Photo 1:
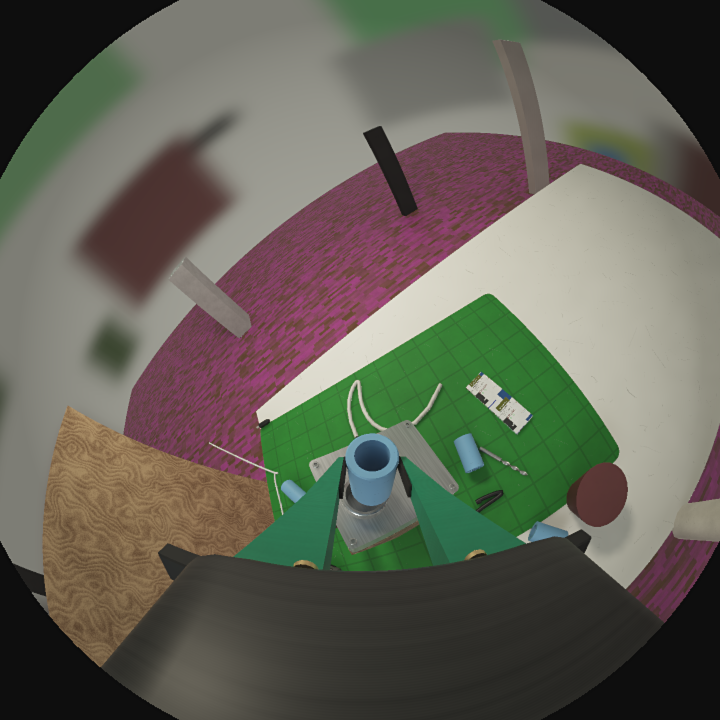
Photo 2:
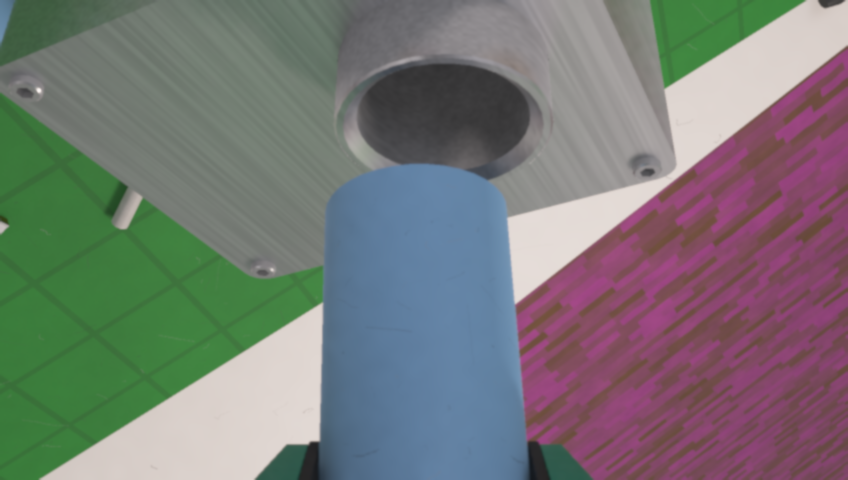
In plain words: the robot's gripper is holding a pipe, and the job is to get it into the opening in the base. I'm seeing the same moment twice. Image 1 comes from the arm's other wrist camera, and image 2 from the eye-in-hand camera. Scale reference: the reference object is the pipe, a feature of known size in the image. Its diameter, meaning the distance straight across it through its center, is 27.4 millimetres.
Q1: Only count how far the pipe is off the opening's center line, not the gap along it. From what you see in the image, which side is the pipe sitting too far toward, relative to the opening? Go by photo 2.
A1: The left

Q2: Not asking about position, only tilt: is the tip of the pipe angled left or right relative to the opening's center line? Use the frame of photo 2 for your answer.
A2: Left

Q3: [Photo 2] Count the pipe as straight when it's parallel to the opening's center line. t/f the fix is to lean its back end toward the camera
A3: true

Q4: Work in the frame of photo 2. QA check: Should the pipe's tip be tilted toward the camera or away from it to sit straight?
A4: The tip should be tilted 2° away from the camera.

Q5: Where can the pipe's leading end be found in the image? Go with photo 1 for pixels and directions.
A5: (371, 486)

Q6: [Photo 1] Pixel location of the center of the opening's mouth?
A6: (364, 493)

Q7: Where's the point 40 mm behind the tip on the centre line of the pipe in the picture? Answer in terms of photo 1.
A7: (372, 462)

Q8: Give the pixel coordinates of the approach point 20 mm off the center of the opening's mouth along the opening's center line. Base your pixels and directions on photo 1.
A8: (365, 484)

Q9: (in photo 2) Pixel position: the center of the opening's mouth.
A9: (443, 130)

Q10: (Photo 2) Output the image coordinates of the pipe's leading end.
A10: (416, 215)

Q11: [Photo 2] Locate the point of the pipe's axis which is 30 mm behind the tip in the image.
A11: (421, 404)

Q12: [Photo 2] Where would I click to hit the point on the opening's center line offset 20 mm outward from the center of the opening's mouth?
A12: (444, 237)

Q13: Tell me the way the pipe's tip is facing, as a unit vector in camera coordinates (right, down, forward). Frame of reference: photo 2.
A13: [-0.03, -0.87, 0.49]

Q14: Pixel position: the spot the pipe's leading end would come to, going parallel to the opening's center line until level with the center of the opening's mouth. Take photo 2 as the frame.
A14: (416, 130)

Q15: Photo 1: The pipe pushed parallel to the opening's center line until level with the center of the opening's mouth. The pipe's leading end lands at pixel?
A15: (370, 493)
